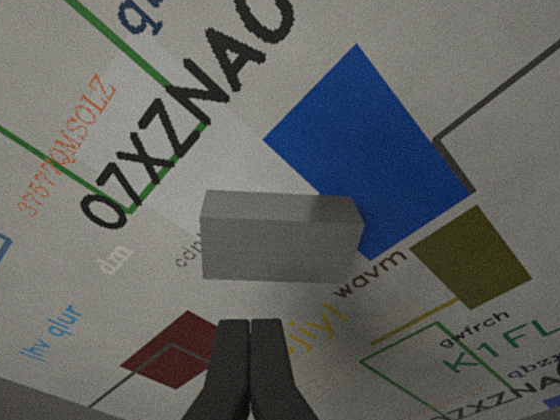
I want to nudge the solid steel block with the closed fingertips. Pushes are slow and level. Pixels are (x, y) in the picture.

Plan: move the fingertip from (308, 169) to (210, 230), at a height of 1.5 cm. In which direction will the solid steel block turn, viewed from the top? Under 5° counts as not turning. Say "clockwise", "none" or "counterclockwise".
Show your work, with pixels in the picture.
In the picture, it goes mostly left.
The center of mass is at (277, 237).
The push's line passes above the center of mass.
Pushing left, above the center of mass, turns it counterclockwise.
Answer: counterclockwise
